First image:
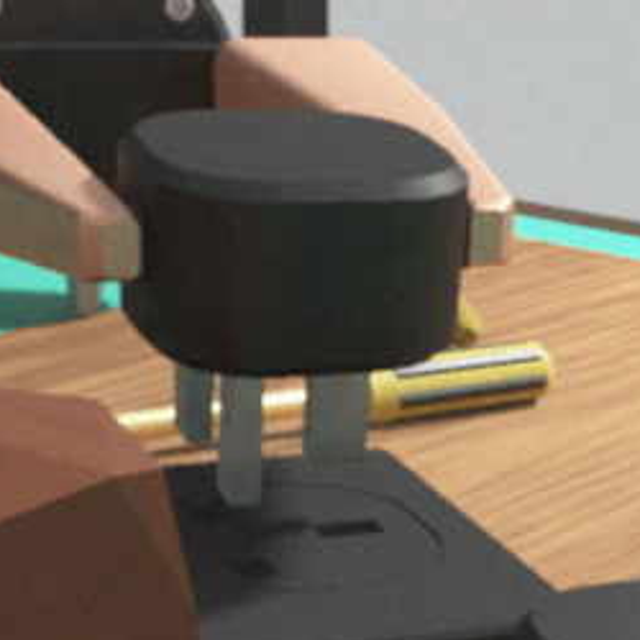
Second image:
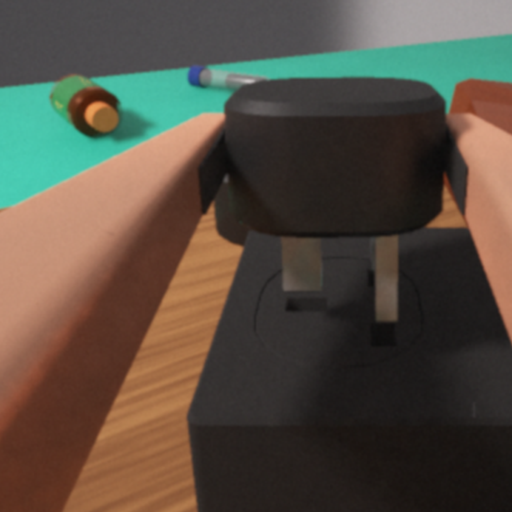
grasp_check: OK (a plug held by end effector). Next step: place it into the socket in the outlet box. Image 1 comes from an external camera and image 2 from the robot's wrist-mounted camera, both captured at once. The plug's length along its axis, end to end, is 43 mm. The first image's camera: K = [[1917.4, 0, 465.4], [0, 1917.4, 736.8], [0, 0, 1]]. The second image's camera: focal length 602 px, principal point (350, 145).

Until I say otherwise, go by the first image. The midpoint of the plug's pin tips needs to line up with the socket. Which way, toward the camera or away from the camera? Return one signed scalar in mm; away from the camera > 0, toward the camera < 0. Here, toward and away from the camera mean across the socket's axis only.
-6

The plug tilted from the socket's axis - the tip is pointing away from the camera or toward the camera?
away

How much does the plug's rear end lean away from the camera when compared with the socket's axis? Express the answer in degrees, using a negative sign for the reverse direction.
-5

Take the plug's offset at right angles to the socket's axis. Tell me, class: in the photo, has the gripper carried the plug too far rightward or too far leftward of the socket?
It has carried it too far leftward.

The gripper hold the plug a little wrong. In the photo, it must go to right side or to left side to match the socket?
Right side
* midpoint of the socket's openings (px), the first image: (295, 533)
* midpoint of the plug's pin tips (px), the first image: (281, 460)
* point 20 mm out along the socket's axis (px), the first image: (296, 390)
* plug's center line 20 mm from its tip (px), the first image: (287, 320)
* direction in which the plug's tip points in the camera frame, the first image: [-0.09, 0.86, 0.51]
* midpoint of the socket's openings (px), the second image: (339, 304)
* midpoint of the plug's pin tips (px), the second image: (338, 288)
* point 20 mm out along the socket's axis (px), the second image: (338, 225)
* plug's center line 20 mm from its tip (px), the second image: (337, 199)
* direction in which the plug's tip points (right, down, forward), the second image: [0.01, 0.97, 0.24]
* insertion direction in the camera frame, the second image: [0.00, 0.94, 0.33]
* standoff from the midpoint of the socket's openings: 8 mm
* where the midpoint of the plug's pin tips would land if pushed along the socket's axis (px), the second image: (338, 321)
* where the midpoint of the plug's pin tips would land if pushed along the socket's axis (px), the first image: (281, 518)
